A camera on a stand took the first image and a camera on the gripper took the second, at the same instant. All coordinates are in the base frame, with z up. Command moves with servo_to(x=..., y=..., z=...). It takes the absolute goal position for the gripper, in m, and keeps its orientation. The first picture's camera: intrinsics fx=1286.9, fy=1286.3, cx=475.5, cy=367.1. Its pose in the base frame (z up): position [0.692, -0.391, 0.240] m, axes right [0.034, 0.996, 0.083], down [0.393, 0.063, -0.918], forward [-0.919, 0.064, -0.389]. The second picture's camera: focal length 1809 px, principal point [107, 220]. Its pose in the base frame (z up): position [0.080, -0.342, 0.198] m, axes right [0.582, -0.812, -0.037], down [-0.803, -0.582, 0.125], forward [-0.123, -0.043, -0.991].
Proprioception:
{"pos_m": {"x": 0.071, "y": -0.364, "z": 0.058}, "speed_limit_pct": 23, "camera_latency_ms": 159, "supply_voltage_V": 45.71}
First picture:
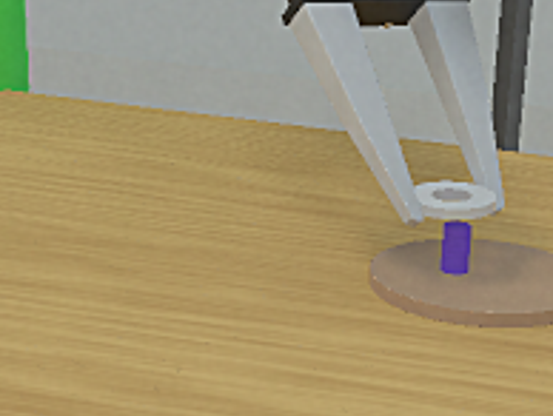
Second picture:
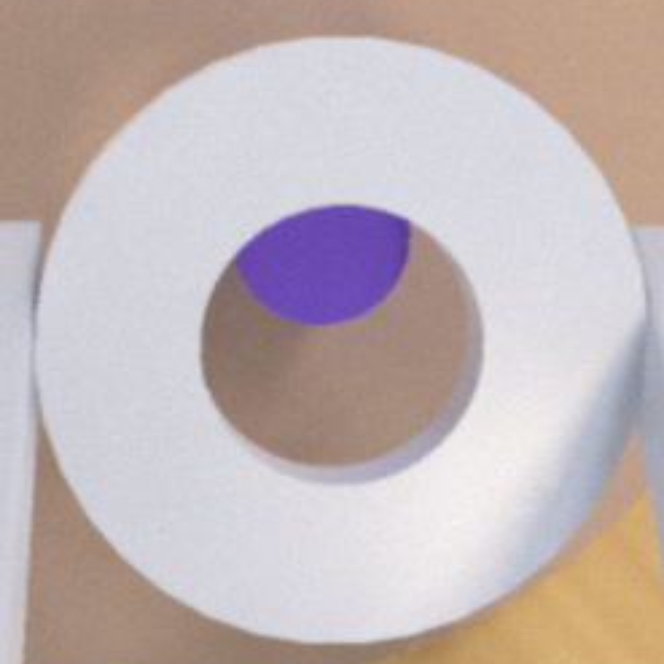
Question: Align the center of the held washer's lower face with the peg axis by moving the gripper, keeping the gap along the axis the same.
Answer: servo_to(x=0.076, y=-0.360, z=0.058)
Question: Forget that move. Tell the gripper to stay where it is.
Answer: servo_to(x=0.071, y=-0.364, z=0.058)
